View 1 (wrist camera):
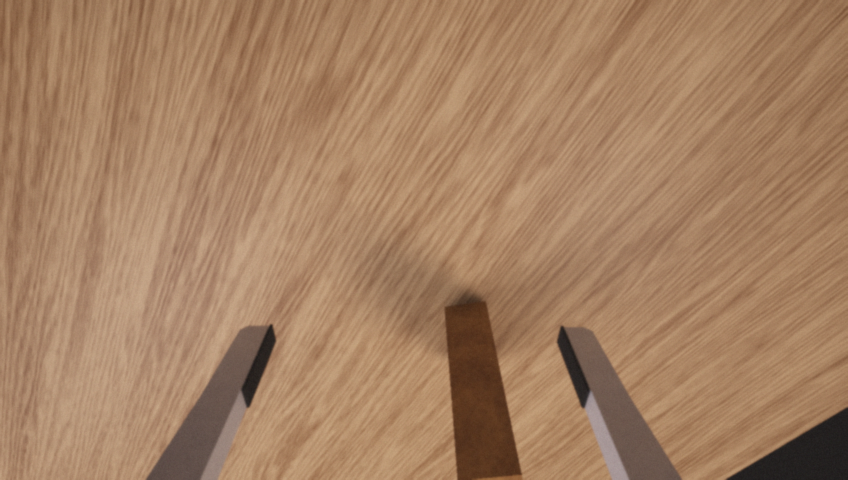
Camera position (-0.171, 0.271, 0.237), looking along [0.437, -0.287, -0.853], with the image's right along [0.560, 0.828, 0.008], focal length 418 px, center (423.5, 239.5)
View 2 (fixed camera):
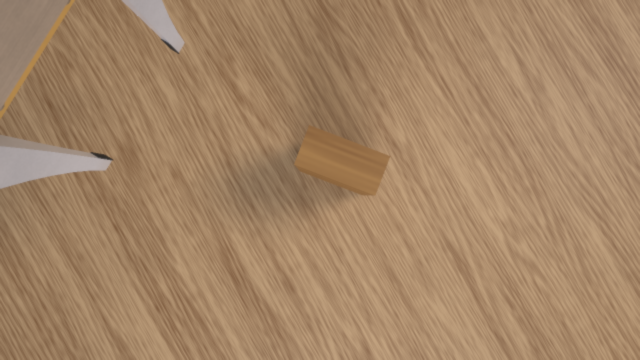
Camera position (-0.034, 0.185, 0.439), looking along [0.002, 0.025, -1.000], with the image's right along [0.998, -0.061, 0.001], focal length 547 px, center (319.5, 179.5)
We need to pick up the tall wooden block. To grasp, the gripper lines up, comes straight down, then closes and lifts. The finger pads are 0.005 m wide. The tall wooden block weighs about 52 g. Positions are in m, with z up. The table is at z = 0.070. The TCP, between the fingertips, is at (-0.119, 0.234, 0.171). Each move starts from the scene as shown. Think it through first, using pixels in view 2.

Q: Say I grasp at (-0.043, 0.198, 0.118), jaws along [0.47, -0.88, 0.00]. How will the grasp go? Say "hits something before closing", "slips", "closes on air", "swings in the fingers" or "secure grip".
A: Open fingertips: (277, 127) and (331, 216)
Their height above the table: 0.048 m
Way in: clear.
The fingers overlap it by 0.042 m from their tips.
They meet a corner or a slope.
That's too steep for friction to hold.
Answer: slips

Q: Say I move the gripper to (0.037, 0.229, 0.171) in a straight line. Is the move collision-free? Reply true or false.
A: Path of the gripper's tip: (142, 104) to (457, 95)
Height above the table: 0.101 m to 0.101 m
Nothing is in the way.
Answer: true

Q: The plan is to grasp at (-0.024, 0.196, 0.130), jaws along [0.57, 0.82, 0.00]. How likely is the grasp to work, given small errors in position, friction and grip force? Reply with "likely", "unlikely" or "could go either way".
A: Open fingertips: (309, 219) and (365, 127)
Their height above the table: 0.060 m
Way in: clear.
The fingers overlap it by 0.029 m from their tips.
Width at the pads: 0.023 m
Once gripped, the pads press on it about 5° from head-on.
Weight: about 52 g
Center of mass: (339, 164), 0.001 m horizontally from the middle of where it's gripped
The pads can hold that.
Answer: likely

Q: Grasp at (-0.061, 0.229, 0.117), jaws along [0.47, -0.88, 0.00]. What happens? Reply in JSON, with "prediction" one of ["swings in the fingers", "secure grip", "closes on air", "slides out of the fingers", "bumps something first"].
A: Open fingertips: (243, 77) and (296, 165)
Their height above the table: 0.047 m
Way in: a finger hits the tall wooden block at (297, 159).
Answer: {"prediction": "bumps something first"}

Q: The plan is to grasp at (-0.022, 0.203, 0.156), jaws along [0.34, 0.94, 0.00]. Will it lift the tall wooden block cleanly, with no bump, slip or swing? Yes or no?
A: Open fingertips: (324, 212) and (357, 100)
Their height above the table: 0.086 m
Way in: clear.
The fingers overlap it by 0.003 m from their tips.
Width at the pads: 0.021 m
Once gripped, the pads press on it about 5° from head-on.
Weight: about 52 g
Center of mass: (339, 164), 0.001 m horizontally from the middle of where it's gripped
The pads can hold that.
Answer: Yes

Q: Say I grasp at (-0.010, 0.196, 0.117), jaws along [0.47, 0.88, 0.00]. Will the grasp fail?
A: Open fingertips: (337, 219) and (379, 125)
Their height above the table: 0.047 m
Way in: clear.
The fingers overlap it by 0.042 m from their tips.
Width at the pads: 0.021 m
Once gripped, the pads press on it head-on.
Weight: about 52 g
Center of mass: (339, 164), 0.012 m horizontally from the middle of where it's gripped
The pads can hold that.
Answer: No.

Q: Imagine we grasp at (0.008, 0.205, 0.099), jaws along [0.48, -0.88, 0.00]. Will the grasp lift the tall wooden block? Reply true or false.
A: Open fingertips: (359, 115) and (411, 198)
Their height above the table: 0.029 m
Way in: clear.
Between the pads: nothing. They close 0.003 m to the side of it.
Answer: false
